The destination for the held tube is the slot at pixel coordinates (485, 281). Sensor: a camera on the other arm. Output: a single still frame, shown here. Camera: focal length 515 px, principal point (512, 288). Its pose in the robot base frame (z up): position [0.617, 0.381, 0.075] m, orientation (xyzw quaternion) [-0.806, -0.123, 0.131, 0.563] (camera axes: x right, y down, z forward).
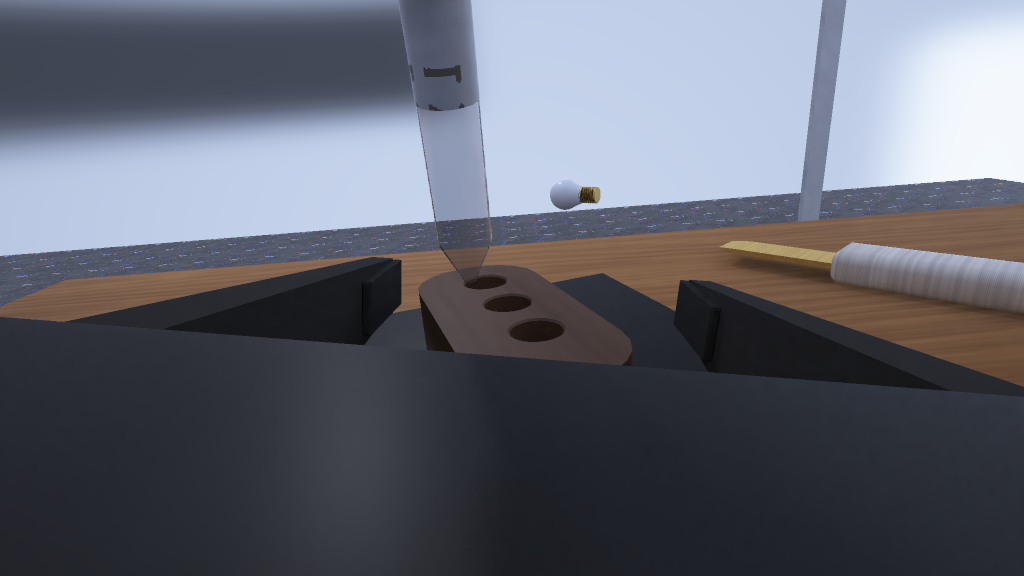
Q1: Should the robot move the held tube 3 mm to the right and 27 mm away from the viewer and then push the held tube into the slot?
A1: No. Tilt the held tube's top 18° away from the viewer, pivoting on its tip. Then make that move, and slide it straight in.

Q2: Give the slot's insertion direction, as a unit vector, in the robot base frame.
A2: [0.00, 0.00, -1.00]

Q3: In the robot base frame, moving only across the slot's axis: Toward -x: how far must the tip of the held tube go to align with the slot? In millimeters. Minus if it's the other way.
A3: 9

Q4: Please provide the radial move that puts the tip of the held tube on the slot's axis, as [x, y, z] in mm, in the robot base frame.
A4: [-9.1, 26.0, 0.0]
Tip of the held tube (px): (470, 279)
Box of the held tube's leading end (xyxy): [463, 275, 476, 282]
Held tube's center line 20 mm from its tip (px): (456, 173)
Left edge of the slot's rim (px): (464, 283)
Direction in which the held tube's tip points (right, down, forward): [0.05, 0.79, 0.61]
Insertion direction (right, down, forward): [0.07, 0.94, 0.33]
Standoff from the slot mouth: 10 mm
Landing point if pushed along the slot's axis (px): (475, 330)
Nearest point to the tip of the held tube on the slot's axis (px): (481, 240)
